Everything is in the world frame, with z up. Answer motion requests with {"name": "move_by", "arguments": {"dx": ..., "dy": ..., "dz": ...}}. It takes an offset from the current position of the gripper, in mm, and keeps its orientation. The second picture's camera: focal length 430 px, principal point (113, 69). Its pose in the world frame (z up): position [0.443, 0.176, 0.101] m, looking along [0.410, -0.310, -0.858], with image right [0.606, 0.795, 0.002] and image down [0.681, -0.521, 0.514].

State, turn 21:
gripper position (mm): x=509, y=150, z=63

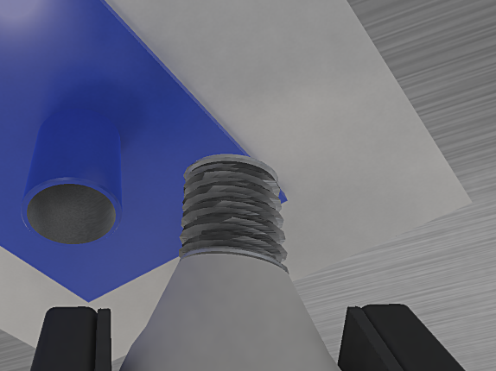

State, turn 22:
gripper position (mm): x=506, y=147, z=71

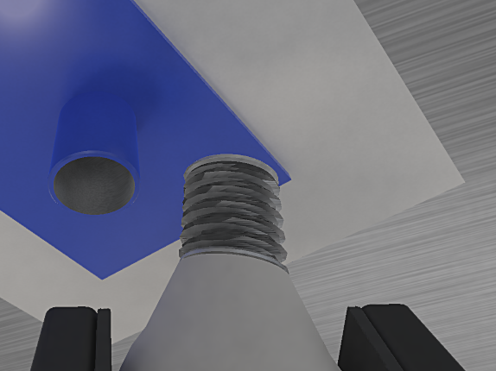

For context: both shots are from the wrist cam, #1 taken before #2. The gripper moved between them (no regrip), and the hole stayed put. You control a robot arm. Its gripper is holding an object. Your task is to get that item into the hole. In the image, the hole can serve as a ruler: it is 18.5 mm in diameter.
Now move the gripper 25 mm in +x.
{"name": "move_by", "arguments": {"dx": 25, "dy": 0, "dz": 0}}
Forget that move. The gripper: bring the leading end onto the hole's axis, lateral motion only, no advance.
{"name": "move_by", "arguments": {"dx": -3, "dy": -30, "dz": 0}}
